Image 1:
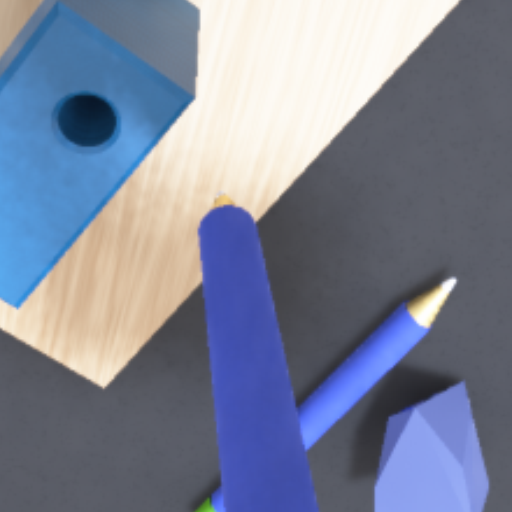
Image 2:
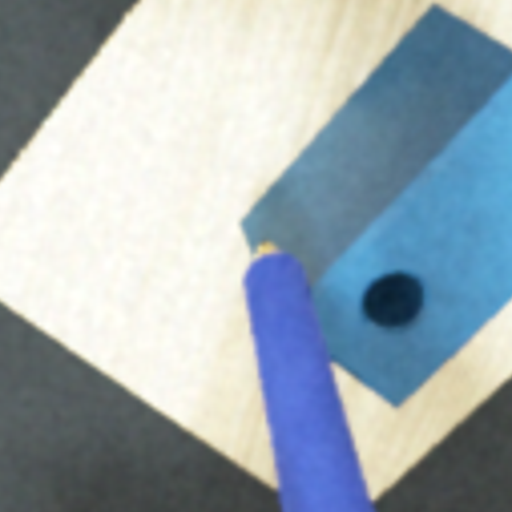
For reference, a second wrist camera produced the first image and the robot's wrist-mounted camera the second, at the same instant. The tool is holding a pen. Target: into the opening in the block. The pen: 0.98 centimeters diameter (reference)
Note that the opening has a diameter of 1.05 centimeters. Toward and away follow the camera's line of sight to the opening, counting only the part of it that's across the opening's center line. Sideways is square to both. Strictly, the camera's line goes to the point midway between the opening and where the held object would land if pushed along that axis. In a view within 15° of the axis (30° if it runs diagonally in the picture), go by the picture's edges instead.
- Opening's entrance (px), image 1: [86, 123]
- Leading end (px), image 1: [221, 192]
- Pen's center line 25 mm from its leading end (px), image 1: [232, 263]
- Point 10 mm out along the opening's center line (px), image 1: [78, 148]
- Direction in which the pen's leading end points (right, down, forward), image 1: [-0.11, -0.34, 0.93]
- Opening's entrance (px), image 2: [395, 303]
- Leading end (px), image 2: [265, 242]
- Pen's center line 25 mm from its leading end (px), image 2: [281, 312]
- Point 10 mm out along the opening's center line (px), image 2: [411, 327]
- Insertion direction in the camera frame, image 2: [0.02, -0.48, 0.88]
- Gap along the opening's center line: 0.3 cm
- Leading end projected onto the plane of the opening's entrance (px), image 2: [262, 236]
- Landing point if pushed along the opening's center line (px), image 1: [221, 184]
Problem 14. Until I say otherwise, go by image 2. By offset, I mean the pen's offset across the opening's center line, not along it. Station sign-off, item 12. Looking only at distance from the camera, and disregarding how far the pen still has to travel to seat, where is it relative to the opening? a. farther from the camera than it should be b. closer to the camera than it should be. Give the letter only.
b
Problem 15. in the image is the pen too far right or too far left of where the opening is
too far left
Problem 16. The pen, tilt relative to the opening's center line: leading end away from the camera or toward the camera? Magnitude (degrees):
1° toward
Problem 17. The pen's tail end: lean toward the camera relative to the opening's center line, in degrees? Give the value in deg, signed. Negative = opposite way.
-1
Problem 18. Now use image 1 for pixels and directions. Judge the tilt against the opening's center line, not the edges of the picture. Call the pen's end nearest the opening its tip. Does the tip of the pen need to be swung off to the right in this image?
Yes.
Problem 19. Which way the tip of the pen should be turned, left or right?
It should be turned to the right.
